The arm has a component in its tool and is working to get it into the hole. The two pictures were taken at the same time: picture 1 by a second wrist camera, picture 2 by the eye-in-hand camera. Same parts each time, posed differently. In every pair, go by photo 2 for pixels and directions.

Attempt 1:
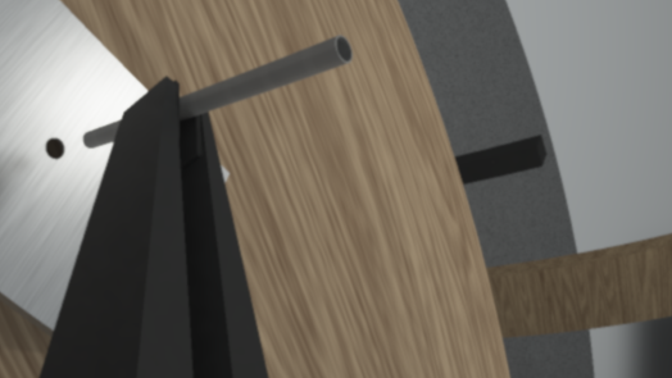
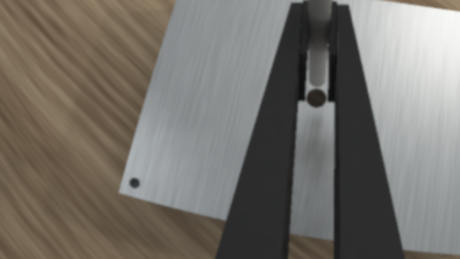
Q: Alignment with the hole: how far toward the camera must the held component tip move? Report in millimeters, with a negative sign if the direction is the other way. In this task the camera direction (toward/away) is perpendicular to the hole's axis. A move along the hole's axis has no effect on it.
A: -1.8
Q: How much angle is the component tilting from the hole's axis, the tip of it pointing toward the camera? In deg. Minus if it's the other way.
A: 0
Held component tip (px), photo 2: (317, 79)
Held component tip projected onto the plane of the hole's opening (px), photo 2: (316, 102)
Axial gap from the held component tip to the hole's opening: 27.4 mm

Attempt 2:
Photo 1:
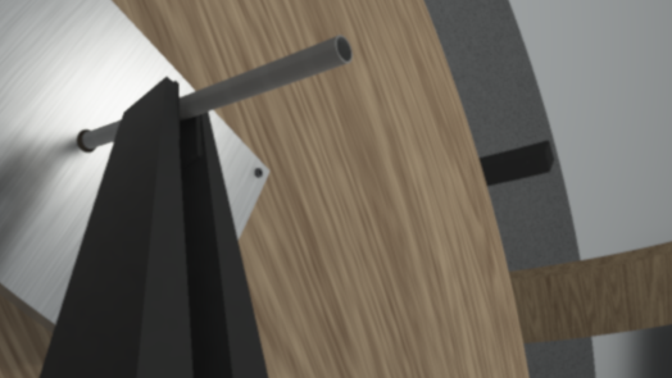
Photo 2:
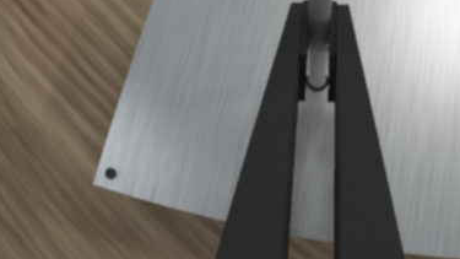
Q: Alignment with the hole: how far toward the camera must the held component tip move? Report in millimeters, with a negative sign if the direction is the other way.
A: 0.0
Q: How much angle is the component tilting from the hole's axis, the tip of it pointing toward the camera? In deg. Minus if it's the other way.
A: 0
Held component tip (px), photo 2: (317, 79)
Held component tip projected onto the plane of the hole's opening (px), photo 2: (317, 81)
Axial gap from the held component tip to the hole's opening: 1.9 mm

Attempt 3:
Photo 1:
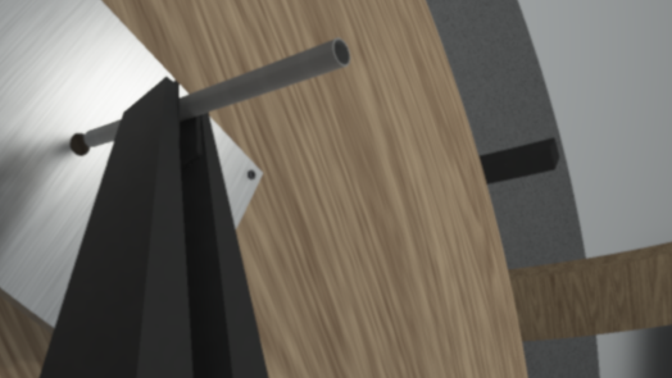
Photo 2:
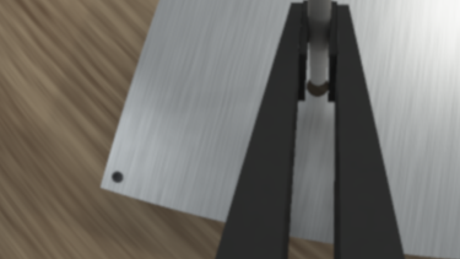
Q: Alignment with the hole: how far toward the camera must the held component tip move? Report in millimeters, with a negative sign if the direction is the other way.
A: 1.0
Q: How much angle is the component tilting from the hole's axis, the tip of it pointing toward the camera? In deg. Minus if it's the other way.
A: 0
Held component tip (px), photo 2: (318, 77)
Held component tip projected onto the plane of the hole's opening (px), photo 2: (317, 83)
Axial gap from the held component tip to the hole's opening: 7.0 mm

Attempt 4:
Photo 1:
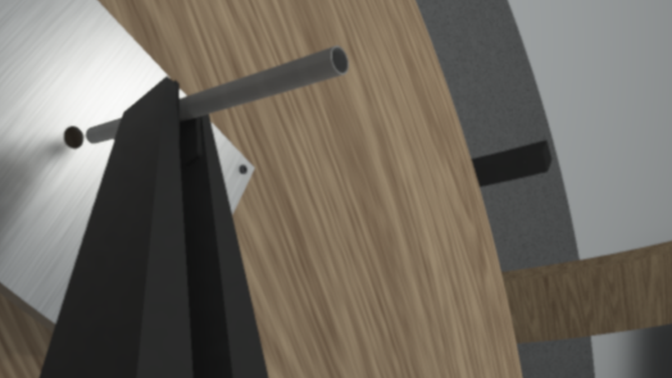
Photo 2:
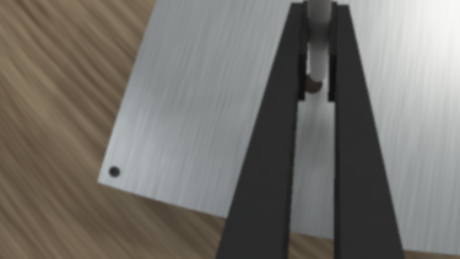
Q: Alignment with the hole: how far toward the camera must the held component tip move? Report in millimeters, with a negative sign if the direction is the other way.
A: 0.1
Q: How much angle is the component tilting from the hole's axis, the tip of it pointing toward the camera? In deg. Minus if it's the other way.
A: -3
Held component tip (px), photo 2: (318, 73)
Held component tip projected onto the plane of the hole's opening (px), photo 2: (317, 83)
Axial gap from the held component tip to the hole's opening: 9.8 mm

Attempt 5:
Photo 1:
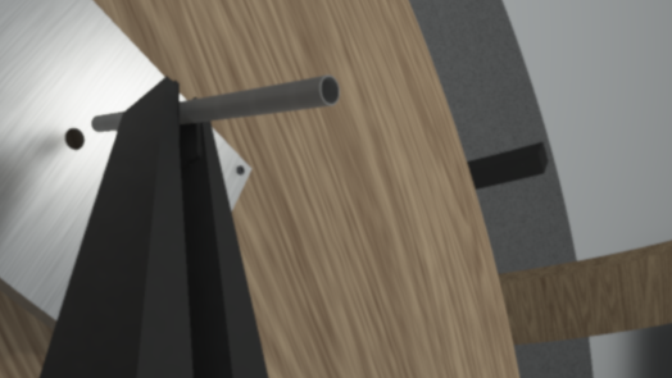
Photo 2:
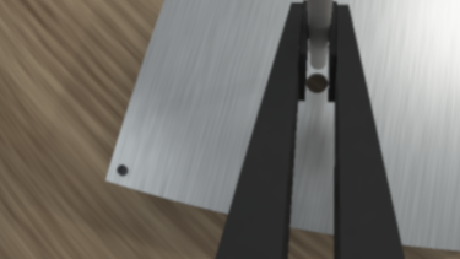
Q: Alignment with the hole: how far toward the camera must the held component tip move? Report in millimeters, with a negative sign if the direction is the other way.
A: 3.2
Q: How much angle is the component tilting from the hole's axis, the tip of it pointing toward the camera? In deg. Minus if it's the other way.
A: -11
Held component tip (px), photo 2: (318, 61)
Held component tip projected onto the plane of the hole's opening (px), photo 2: (317, 75)
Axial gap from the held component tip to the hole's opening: 13.6 mm
